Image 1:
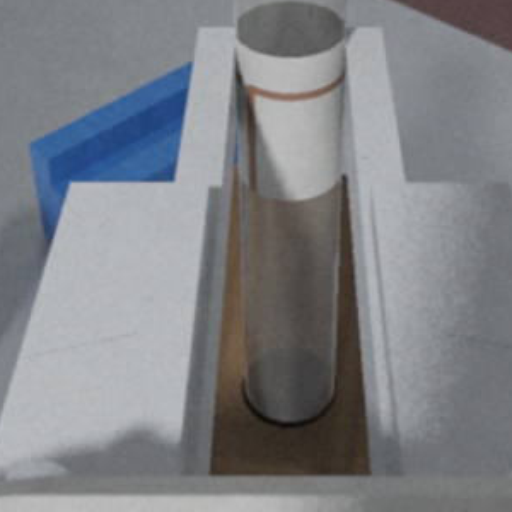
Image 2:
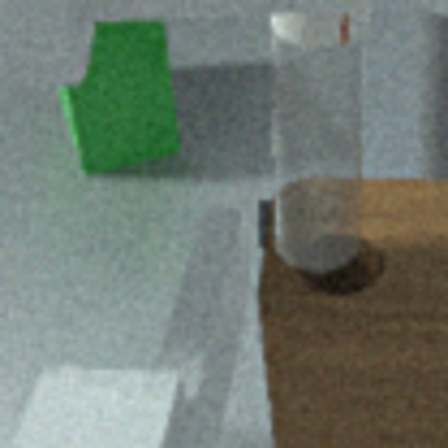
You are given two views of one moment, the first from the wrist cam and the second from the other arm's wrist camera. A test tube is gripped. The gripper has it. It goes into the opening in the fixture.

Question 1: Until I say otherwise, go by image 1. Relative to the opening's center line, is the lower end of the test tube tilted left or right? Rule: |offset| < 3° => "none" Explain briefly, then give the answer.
Lower end at (290, 387)
50 mm back along its center line: (290, 173)
If it were straight, that would be at (290, 180)
The difference has a component of 0.6 px left
At about 6.26 px/mm, that's 0.6 / 6.26 = 0.1 mm
Its back end leans asin(0.1 / 50) = 0° that way
Answer: none

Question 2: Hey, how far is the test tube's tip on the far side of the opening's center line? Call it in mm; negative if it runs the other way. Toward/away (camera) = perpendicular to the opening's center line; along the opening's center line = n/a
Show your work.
Image 1: lower end at (290, 387), opening at (288, 386)
Image 2: lower end at (318, 246), opening at (340, 264)
Let g be the gap along the axis, d the offset away from image 1's camera, and s the offset to the right in image 1
s ≈ 0.2 mm
In image 1 it looks -0.1 mm out along the axis: 0.61 g + 0.79 d = -0.1
In image 2 it looks -4.4 mm across the axis (right is positive): 1.0 d + 0.07 s = -4.4
Solving: g = 5.6 mm, d = -4.4 mm
Answer: -4.4

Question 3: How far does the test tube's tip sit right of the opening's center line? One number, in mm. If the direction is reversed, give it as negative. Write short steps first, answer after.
Lower end at (290, 387), opening at (288, 386)
Gap along the axis ≈ 5.5 mm
Pushed straight in, it lands at (290, 406)
Its miss has a component of 1.2 px right
Scale that way ≈ 5.28 px/mm
Offset = 1.2 / 5.28 = 0.2 mm
Answer: 0.2

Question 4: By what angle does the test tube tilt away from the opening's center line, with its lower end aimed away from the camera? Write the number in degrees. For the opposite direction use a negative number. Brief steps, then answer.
If it were straight, the test tube would be seen about 38° from end-on
It's seen about 40° from end-on
Its back end leans 40 - 38 = 2° farther from the camera, so its lower end points closer to the camera
Answer: -2
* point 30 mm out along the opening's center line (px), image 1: (289, 274)
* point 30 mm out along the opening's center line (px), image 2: (337, 145)
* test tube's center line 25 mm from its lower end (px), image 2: (318, 145)
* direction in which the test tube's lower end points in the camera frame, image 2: [-0.06, 0.78, 0.62]
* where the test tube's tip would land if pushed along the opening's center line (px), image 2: (318, 266)
